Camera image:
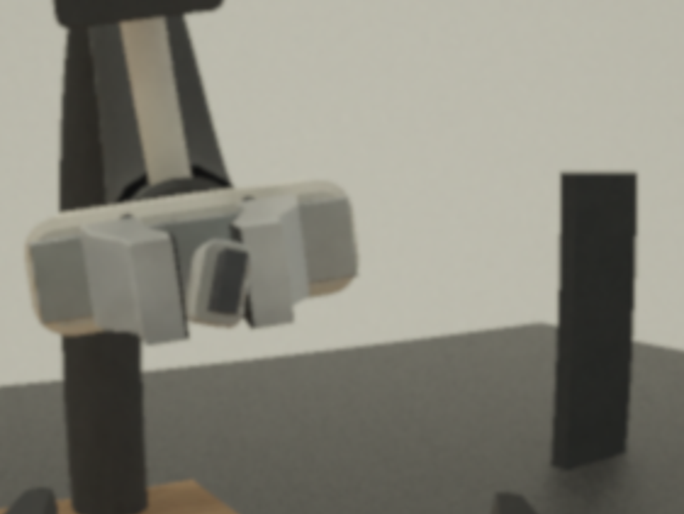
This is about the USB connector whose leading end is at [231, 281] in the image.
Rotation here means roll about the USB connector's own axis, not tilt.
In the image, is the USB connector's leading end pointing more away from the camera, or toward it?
Toward

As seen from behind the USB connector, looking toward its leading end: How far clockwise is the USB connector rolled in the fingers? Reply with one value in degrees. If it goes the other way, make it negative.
-19

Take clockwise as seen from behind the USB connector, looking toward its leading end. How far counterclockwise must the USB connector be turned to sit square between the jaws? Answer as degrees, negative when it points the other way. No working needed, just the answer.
-19

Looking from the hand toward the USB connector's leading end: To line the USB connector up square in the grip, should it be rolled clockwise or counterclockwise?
Clockwise
